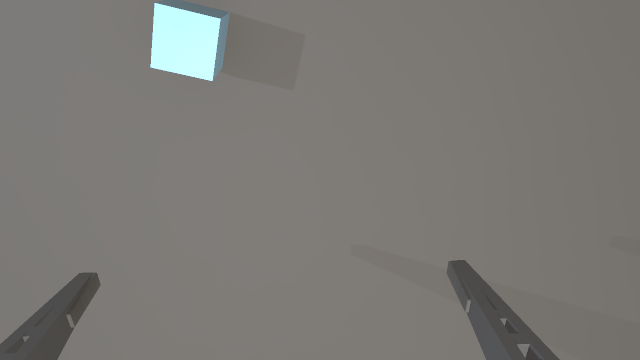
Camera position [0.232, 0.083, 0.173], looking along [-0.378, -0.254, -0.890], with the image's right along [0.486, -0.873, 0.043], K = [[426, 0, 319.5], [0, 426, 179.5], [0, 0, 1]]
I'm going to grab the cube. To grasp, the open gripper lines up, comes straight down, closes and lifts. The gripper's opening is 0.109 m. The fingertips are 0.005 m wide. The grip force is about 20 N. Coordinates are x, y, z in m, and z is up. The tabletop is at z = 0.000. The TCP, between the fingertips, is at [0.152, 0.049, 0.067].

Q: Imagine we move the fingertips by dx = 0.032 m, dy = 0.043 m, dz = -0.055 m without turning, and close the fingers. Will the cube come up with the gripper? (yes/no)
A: no

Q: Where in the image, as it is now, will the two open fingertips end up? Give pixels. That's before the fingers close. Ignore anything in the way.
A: [69, 78] and [362, 73]

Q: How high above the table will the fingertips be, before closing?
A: 0.012 m

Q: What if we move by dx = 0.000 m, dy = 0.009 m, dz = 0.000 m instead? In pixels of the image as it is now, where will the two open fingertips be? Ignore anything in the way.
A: [67, 267] and [423, 255]

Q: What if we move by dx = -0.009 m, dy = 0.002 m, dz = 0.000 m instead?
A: [85, 295] and [427, 283]

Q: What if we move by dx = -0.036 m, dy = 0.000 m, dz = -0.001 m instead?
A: [69, 350] and [384, 338]

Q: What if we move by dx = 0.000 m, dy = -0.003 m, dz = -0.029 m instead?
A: [140, 230] and [430, 222]
